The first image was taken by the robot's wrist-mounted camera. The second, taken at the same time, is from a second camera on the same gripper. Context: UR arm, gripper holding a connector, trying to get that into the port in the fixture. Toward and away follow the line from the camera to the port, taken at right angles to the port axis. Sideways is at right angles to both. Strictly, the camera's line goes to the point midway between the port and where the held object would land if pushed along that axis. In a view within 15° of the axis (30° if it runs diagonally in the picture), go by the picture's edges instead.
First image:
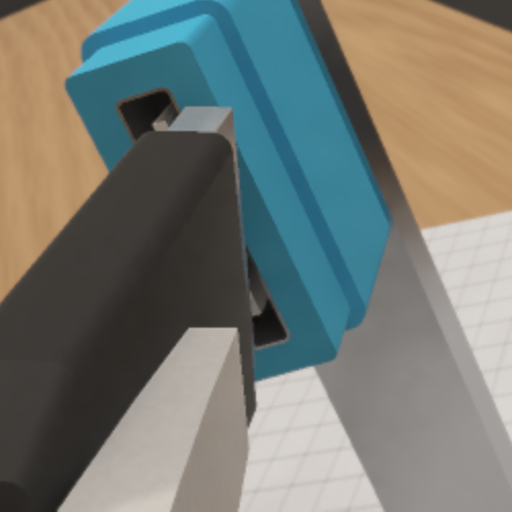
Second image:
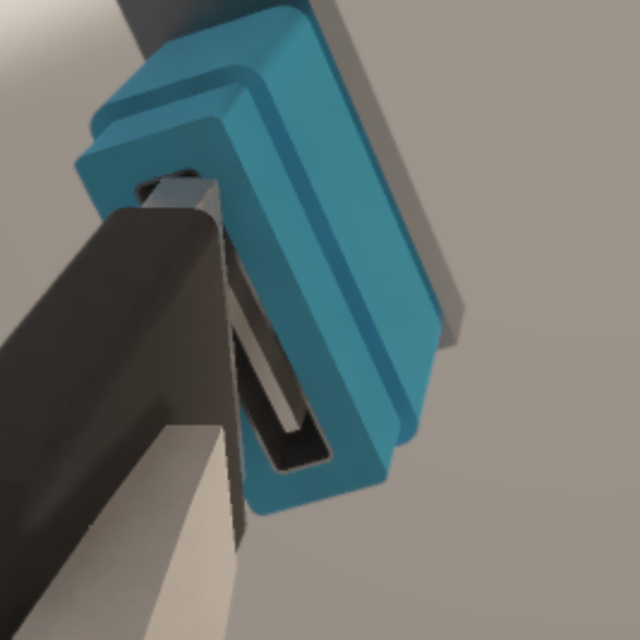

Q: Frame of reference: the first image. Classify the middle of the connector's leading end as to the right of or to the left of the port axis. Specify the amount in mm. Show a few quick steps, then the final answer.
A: Leading end at (222,240), port at (206,225)
Gap along the axis ≈ 2.0 mm
Pushed straight in, it lands at (227,230)
Its miss has a component of 21.3 px right
Scale that way ≈ 8.5 px/mm
Offset = 21.3 / 8.5 = 2.5 mm
Answer: 2.5 mm right
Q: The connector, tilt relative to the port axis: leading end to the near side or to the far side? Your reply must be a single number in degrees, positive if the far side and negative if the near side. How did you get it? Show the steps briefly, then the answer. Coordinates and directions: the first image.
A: If it were straight, the connector would be seen about 37° from end-on
It's seen about 37° from end-on
Its rear end leans 37 - 37 = 0°
Answer: 0
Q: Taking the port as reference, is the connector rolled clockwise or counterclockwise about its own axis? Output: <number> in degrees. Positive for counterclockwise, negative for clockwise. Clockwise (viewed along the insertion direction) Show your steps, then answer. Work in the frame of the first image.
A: Across its leading end, its midline runs from (199,239) to (245,240)
Matched to the port, that would run from (201,246) to (243,233)
So it's rolled about 19° clockwise
Answer: -19
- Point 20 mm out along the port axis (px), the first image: (140,335)
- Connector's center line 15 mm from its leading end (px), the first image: (176,322)
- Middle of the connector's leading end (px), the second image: (206,332)
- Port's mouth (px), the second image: (237,327)
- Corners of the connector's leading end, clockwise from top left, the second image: (162,176), (218,177), (246,476), (195,475)
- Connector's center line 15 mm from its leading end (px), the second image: (152,429)
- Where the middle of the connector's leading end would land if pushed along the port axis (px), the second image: (212,321)
